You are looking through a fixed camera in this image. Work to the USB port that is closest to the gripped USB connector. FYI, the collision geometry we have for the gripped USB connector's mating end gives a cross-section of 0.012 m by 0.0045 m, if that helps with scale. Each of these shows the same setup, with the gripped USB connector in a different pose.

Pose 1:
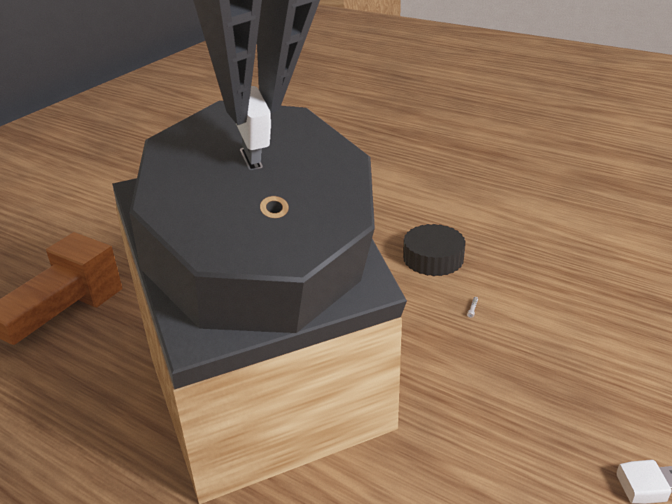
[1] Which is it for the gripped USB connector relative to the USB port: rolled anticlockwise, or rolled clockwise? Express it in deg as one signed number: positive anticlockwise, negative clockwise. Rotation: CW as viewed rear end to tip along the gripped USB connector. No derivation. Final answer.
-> 0

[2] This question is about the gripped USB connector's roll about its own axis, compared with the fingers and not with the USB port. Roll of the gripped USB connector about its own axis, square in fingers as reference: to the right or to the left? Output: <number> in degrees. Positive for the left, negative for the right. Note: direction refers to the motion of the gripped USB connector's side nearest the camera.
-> 12

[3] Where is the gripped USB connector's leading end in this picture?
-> (251, 153)

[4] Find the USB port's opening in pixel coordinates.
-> (251, 158)

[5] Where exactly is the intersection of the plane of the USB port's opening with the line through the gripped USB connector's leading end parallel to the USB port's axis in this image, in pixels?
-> (251, 158)

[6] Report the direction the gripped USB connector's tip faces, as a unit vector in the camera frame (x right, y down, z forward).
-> [-0.12, 0.59, 0.80]

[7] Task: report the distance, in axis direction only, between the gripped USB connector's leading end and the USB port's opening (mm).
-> 3

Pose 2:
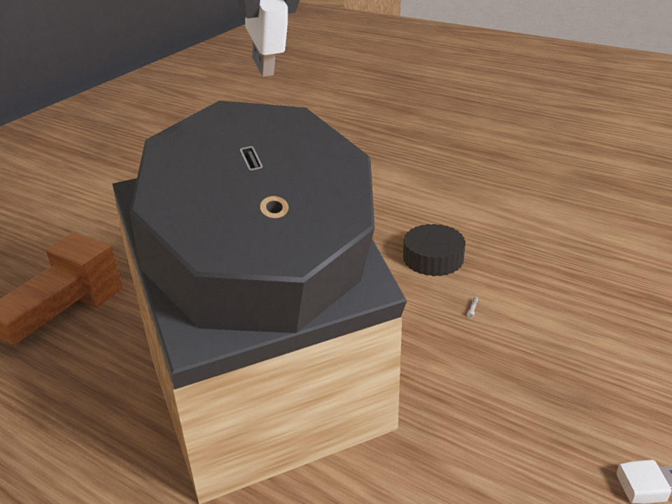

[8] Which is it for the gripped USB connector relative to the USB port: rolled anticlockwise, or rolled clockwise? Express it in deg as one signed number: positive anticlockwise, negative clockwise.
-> 0

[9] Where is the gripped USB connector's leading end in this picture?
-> (262, 66)

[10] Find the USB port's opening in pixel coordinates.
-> (251, 158)

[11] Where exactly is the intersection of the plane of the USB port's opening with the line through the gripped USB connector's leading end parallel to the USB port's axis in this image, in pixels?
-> (258, 158)

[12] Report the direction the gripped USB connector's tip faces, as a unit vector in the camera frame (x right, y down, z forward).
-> [-0.14, 0.61, 0.78]

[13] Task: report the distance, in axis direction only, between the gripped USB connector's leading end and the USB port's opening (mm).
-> 49

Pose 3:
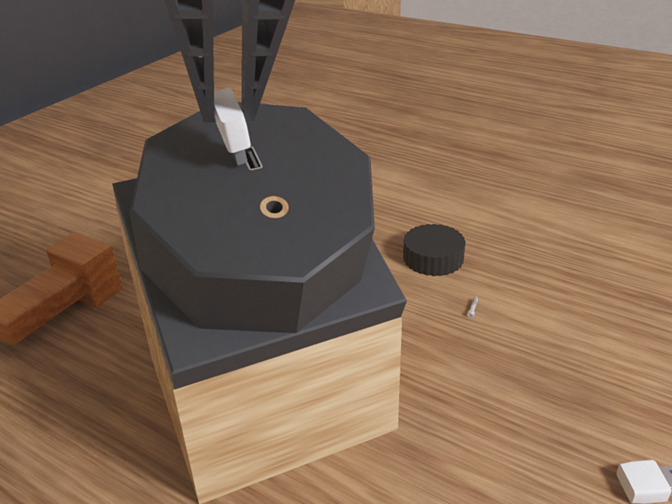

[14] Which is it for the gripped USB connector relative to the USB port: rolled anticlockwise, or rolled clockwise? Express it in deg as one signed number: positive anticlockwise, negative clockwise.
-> -1

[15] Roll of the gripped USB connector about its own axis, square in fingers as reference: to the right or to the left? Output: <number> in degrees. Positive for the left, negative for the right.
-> -13

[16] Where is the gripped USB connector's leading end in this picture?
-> (238, 154)

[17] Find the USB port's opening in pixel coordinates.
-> (251, 158)

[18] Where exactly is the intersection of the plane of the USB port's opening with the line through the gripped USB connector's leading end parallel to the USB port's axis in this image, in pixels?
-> (238, 160)

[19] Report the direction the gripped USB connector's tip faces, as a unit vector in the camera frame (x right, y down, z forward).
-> [0.03, 0.53, 0.84]

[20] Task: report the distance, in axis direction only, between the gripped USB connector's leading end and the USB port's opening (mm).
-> 4

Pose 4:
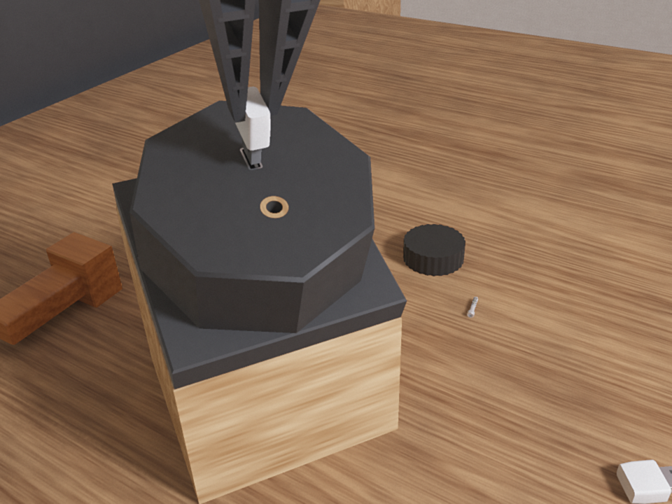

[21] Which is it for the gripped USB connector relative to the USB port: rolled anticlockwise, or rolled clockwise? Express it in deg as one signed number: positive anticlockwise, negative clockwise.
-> 0

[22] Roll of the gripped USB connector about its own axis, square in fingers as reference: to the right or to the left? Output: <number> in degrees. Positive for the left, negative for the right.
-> 0

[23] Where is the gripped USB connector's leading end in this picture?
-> (251, 154)

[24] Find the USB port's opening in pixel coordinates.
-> (251, 158)

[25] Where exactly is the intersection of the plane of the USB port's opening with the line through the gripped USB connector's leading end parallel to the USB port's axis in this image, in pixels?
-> (251, 158)

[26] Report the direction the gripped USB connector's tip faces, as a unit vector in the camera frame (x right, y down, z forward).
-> [-0.12, 0.59, 0.80]

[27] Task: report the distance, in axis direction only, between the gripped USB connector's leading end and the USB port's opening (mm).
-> 2

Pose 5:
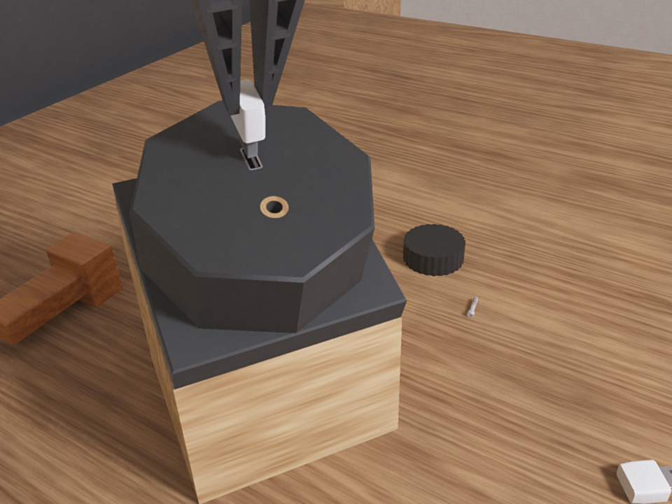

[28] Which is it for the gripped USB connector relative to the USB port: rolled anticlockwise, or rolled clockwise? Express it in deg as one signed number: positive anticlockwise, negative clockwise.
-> 0

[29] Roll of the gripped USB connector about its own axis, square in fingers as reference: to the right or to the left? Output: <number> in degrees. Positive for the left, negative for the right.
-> 0

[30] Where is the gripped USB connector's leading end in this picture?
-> (248, 147)

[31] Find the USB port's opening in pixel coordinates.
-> (251, 158)

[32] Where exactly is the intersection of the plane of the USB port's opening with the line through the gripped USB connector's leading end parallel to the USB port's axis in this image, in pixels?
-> (248, 153)

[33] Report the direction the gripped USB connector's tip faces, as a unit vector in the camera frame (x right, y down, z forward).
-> [-0.09, 0.60, 0.80]

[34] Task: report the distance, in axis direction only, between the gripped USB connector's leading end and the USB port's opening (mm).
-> 3

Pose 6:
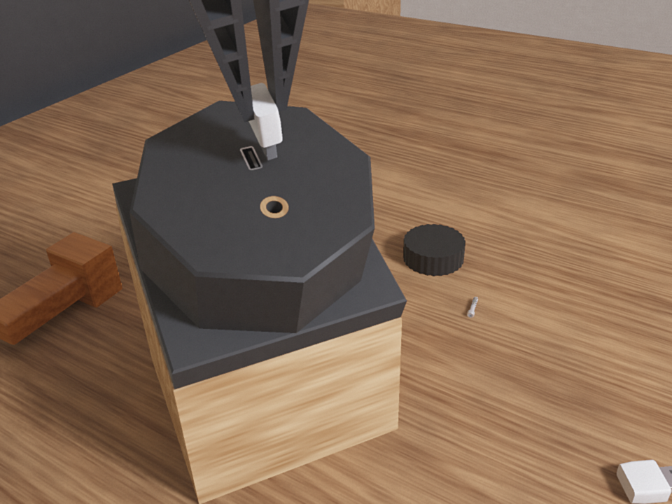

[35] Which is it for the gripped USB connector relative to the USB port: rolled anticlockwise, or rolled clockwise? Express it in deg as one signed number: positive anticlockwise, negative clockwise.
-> 0

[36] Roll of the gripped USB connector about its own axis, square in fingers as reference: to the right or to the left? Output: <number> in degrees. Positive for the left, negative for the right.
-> 0

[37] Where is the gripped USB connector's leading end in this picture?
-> (267, 149)

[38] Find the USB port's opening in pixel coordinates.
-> (251, 158)

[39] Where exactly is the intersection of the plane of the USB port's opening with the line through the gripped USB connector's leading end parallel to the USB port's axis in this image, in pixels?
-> (267, 156)

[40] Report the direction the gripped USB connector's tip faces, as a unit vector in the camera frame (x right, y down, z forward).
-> [0.01, 0.54, 0.84]

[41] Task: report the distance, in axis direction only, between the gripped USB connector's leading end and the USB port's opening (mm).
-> 4
